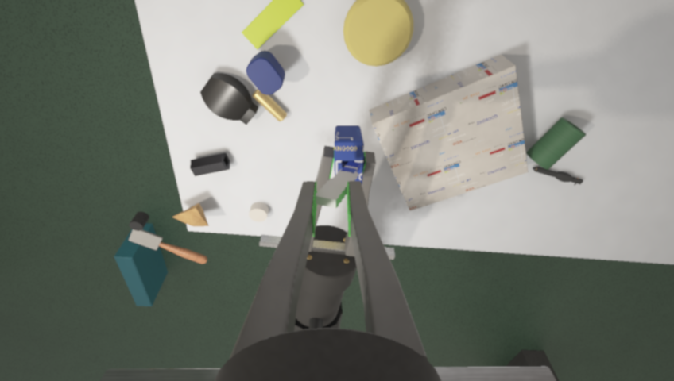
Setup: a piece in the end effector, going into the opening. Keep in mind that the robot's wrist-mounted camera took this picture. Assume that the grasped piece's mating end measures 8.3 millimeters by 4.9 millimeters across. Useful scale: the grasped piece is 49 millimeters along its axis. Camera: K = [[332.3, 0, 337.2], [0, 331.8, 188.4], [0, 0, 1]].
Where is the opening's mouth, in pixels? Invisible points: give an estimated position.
(348,164)
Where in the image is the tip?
(355,165)
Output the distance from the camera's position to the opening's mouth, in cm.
22.3 cm
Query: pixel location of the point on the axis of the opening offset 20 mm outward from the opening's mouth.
(348,176)
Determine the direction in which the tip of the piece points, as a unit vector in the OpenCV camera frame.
[0.36, -0.46, 0.81]
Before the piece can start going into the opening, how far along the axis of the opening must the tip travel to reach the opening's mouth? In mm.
6.9 mm
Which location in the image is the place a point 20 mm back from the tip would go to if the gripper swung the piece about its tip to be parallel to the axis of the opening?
(356,177)
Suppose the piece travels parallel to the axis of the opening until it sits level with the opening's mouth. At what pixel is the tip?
(354,161)
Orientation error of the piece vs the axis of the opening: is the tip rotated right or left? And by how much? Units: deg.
21° right
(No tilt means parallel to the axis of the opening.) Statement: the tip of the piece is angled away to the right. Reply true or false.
true
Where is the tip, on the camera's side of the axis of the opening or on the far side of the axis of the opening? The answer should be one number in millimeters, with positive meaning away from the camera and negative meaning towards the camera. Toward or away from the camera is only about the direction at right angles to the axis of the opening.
-2.1
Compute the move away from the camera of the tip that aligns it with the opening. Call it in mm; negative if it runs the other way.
+2.1
